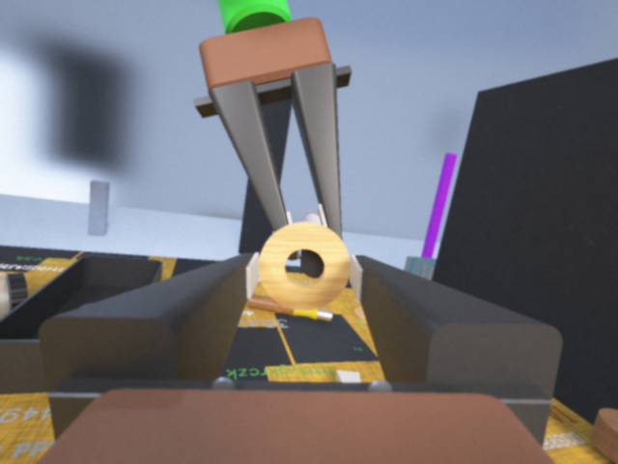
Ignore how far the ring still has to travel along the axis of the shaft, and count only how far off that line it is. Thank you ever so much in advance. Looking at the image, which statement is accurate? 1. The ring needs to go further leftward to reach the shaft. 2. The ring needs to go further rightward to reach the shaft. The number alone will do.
2
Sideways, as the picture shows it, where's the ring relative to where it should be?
Too far left
